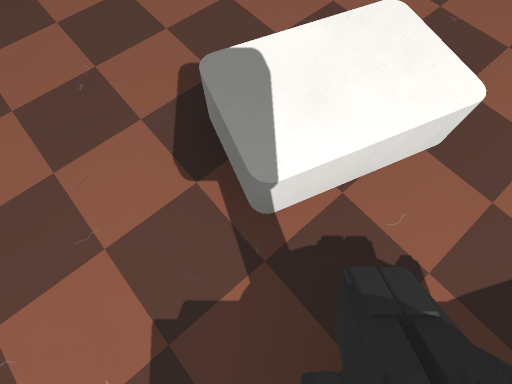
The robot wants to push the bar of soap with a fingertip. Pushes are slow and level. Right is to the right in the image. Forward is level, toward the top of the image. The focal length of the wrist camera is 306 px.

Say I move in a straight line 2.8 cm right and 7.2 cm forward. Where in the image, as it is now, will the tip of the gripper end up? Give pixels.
[414, 105]

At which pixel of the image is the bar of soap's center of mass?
[331, 101]

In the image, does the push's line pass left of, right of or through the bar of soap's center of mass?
Right of it

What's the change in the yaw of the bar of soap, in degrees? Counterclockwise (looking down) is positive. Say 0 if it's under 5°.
25

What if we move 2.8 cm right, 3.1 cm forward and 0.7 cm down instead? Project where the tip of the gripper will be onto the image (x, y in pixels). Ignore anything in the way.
[426, 209]
